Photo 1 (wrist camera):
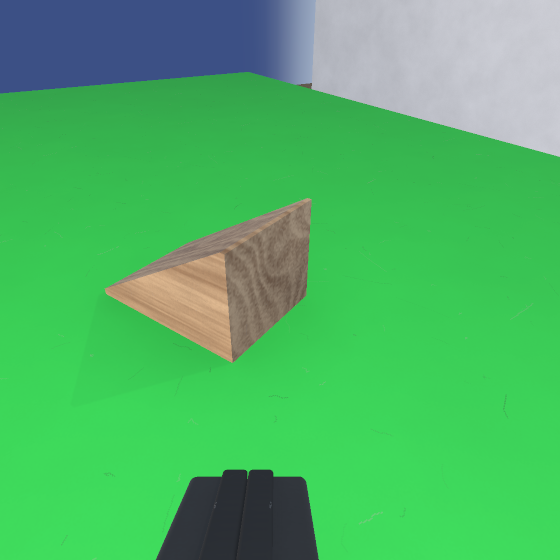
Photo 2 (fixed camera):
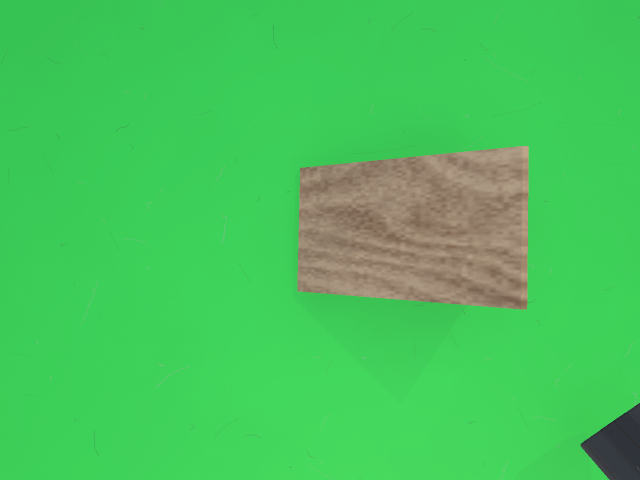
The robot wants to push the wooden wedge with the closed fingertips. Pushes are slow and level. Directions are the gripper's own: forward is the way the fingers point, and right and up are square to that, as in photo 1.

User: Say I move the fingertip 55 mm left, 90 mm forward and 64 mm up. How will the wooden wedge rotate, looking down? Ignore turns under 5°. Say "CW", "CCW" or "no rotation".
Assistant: CW

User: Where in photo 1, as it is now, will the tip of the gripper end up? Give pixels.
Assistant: (139, 255)

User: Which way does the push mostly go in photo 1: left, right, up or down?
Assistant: up

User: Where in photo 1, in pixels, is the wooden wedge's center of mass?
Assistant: (222, 273)
